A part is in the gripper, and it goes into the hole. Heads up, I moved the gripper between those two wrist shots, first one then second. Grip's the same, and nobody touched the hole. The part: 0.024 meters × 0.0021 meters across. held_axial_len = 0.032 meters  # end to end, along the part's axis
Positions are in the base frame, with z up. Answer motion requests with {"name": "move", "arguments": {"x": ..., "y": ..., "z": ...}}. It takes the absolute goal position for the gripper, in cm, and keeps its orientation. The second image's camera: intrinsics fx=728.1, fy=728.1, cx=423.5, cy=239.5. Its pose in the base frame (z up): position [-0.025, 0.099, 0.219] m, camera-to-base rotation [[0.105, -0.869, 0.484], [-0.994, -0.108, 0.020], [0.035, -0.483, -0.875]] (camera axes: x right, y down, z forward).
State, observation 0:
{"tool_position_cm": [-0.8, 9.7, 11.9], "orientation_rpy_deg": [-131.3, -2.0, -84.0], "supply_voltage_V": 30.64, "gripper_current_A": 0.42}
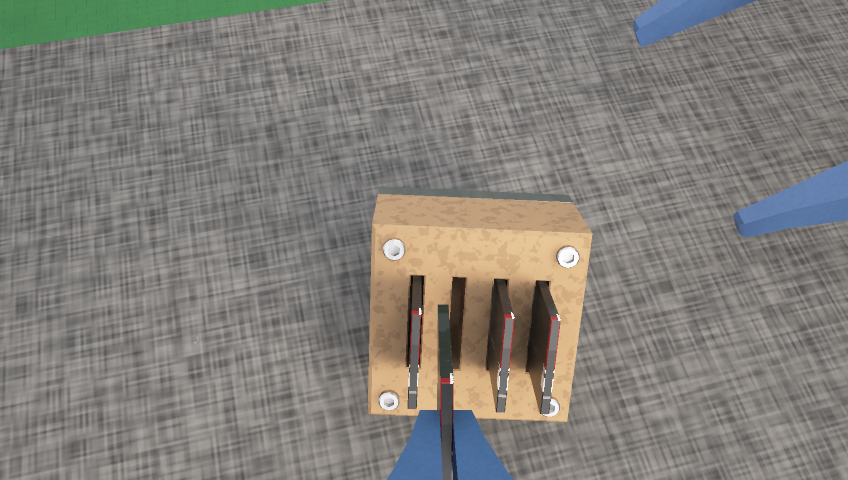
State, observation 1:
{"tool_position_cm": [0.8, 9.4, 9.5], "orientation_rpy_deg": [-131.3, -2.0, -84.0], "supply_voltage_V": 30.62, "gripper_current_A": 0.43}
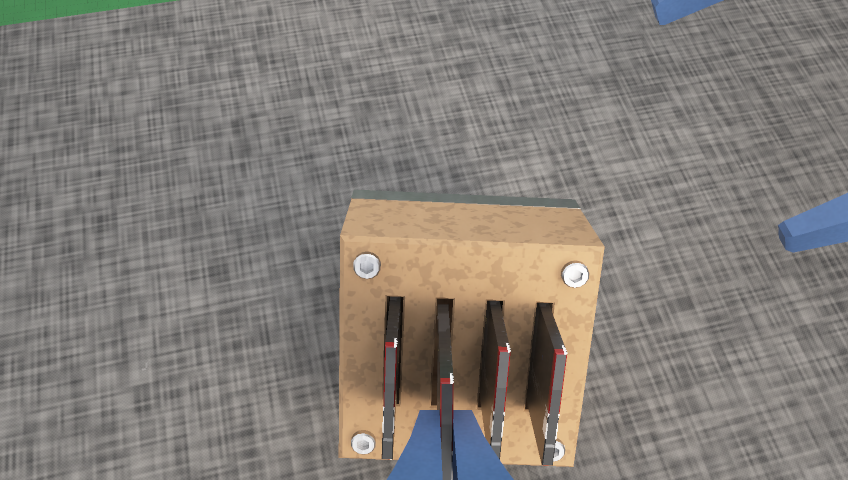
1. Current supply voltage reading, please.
30.62 V
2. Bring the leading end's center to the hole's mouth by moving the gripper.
{"name": "move", "arguments": {"x": 0.9, "y": 9.4, "z": 9.4}}
